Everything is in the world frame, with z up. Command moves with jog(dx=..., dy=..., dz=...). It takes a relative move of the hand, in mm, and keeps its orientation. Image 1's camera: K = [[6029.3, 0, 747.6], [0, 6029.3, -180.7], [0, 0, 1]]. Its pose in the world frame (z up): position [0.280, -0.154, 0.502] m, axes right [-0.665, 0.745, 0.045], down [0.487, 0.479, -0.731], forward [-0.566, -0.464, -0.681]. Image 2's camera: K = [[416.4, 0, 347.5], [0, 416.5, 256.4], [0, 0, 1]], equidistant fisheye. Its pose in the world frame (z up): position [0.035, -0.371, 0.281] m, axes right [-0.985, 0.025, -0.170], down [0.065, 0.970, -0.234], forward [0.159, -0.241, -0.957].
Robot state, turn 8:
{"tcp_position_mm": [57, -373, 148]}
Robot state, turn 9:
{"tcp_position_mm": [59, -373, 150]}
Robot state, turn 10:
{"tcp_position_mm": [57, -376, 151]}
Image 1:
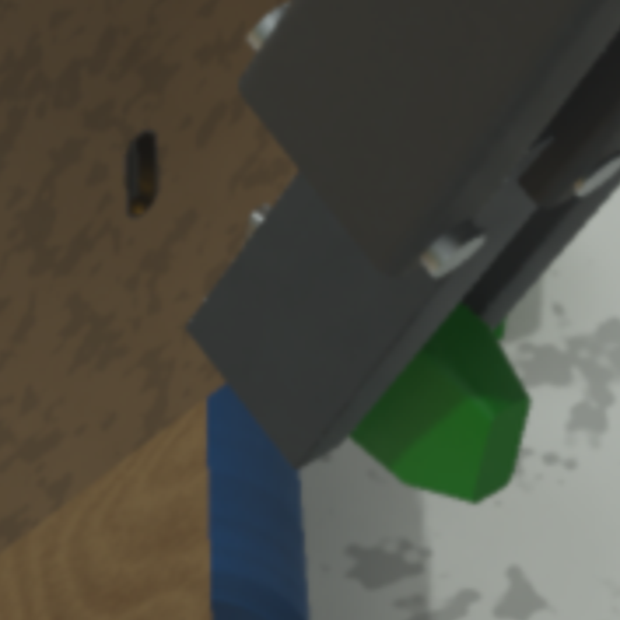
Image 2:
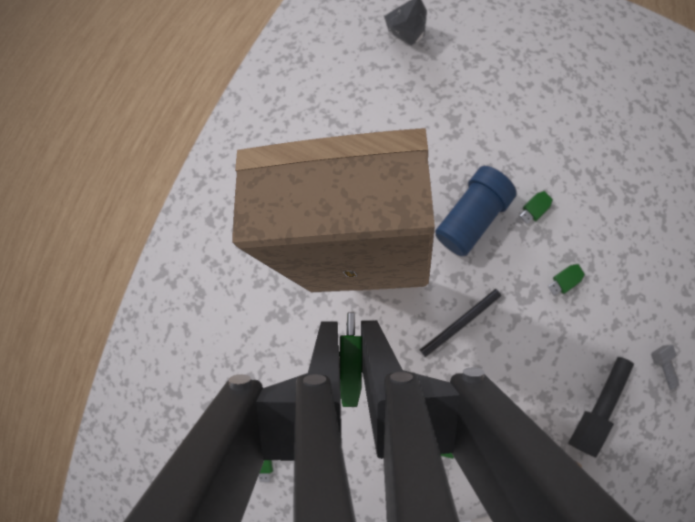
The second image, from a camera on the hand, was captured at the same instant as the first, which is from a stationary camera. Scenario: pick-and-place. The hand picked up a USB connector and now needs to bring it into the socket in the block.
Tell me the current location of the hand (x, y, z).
[57, -376, 151]
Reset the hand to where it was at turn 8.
jog(dx=0, dy=3, dz=-3)
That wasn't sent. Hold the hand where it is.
jog(dx=0, dy=0, dz=0)
